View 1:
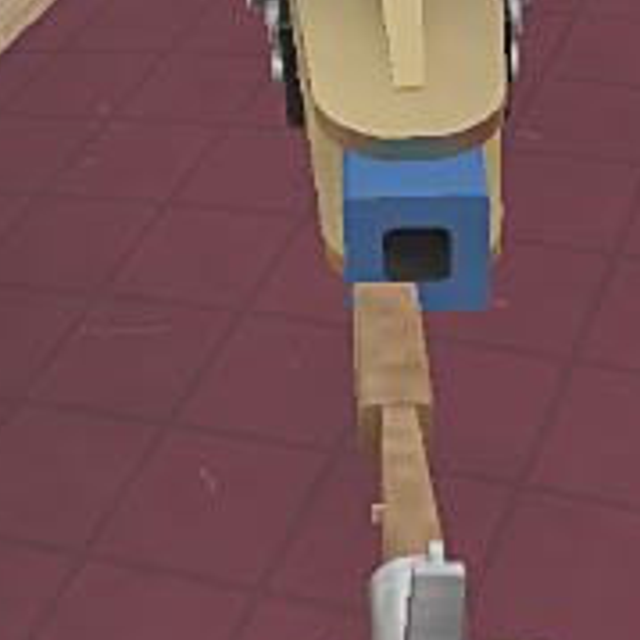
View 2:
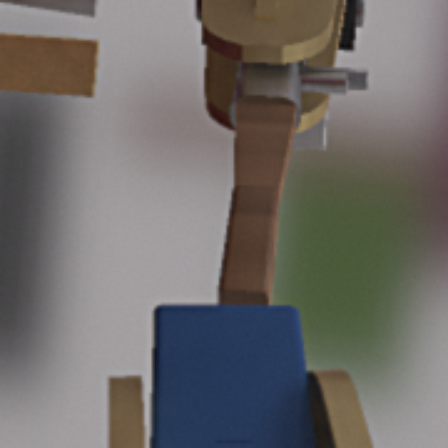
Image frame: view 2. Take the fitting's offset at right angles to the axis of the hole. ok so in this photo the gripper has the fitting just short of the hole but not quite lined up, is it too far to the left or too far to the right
too far to the right

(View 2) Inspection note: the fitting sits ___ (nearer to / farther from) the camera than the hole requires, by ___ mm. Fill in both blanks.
Farther from, 3.7 mm

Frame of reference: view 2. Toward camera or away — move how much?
3.7 mm toward the camera.

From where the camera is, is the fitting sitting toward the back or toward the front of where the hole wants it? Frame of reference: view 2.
back

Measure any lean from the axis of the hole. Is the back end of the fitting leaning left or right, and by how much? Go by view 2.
Right, 7°
